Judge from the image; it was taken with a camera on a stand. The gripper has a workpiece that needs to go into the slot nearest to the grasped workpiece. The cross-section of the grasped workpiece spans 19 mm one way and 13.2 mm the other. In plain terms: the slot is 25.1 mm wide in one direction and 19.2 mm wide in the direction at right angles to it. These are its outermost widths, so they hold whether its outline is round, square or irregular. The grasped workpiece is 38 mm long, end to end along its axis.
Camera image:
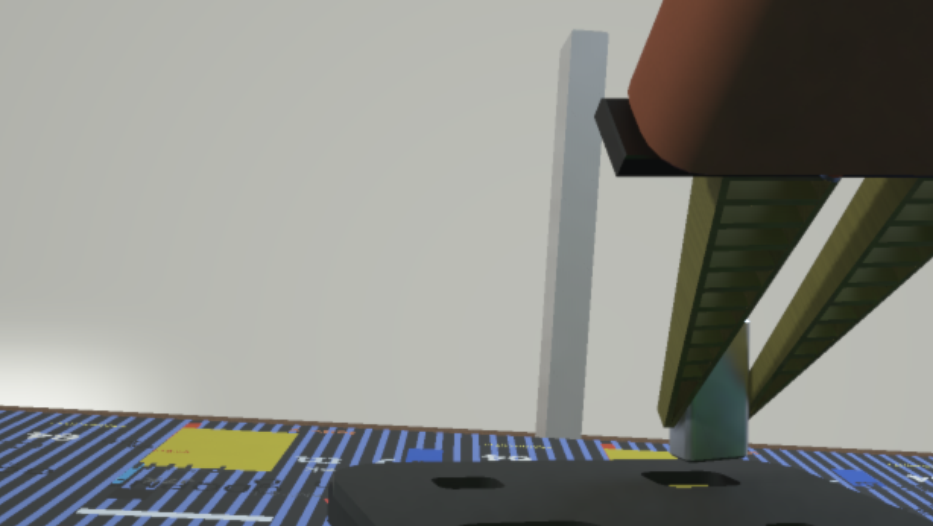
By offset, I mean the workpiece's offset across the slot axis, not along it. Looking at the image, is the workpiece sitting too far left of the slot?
No

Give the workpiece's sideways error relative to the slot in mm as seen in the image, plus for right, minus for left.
+4.3 mm

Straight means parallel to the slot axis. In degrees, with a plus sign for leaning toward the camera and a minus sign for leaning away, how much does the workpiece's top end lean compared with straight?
+2°

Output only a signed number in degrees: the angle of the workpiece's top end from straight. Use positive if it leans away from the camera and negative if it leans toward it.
-2

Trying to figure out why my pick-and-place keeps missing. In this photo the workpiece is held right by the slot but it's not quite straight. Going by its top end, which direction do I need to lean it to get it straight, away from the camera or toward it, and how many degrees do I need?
Away from the camera, 2°

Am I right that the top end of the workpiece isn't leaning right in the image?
Yes

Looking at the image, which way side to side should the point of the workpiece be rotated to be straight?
Left

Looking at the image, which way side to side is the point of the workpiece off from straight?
Right
